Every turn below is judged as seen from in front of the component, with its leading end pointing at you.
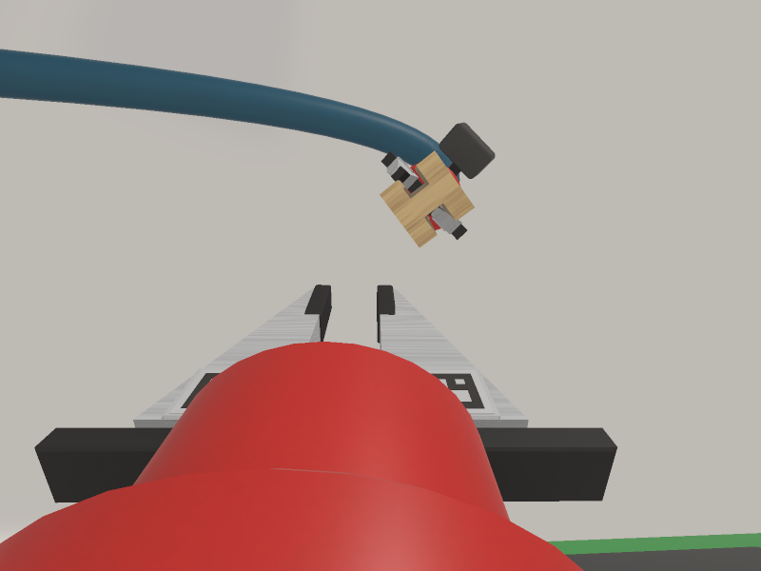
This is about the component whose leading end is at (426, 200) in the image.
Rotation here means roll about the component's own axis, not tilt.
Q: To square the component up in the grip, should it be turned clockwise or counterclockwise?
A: Counterclockwise
